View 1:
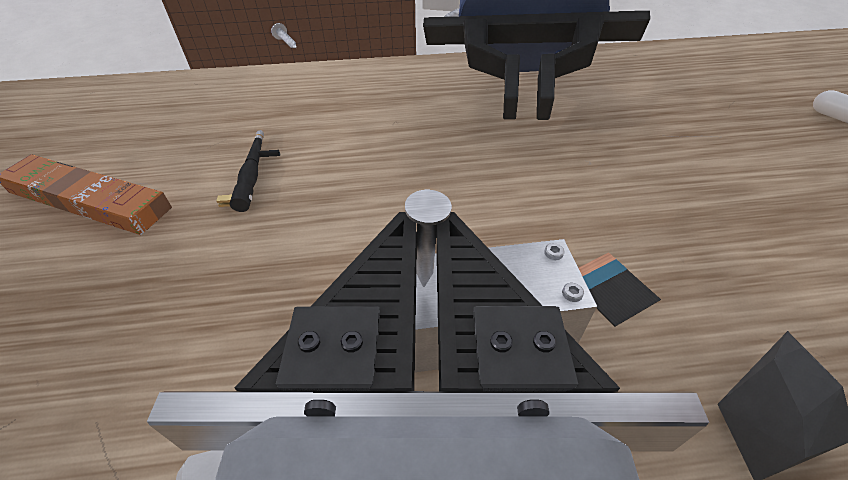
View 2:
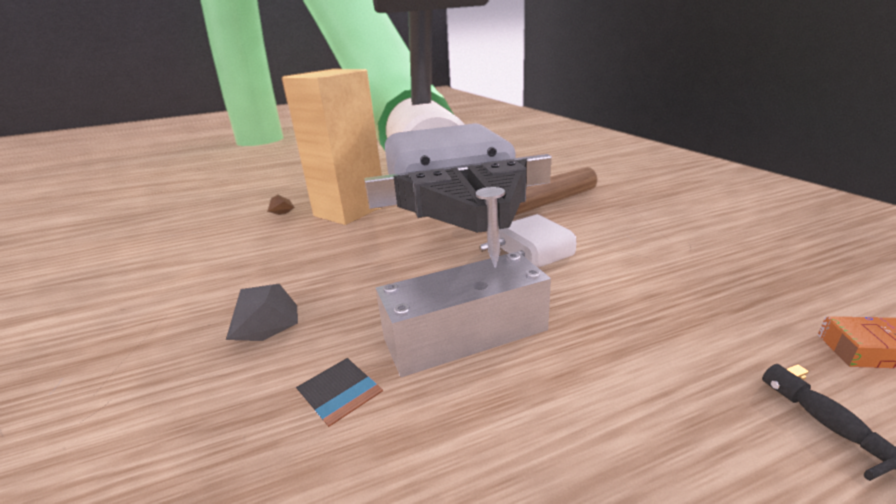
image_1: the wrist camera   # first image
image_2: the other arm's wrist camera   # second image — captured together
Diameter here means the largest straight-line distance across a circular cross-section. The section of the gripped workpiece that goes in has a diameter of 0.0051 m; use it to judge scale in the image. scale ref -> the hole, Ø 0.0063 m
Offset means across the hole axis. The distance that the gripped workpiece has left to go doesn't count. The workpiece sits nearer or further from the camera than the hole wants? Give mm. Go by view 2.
Further, 10.1 mm.

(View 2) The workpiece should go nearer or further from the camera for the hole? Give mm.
Nearer, 10.1 mm.

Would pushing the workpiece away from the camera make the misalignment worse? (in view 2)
Yes

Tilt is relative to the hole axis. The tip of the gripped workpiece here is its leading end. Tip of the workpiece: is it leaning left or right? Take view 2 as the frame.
Right.

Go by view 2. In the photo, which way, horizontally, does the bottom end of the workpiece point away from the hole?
Right

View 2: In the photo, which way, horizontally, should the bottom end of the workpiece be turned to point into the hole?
Left

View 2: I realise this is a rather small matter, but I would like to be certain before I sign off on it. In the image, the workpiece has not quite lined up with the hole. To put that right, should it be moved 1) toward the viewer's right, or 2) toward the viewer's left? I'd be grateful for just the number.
2
